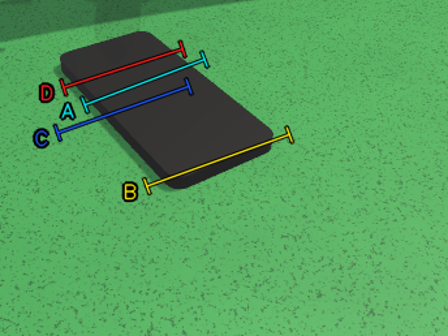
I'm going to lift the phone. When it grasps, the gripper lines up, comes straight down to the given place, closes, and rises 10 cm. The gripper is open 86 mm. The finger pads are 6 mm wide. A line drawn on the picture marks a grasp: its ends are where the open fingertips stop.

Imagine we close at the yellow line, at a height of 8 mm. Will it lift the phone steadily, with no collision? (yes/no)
no
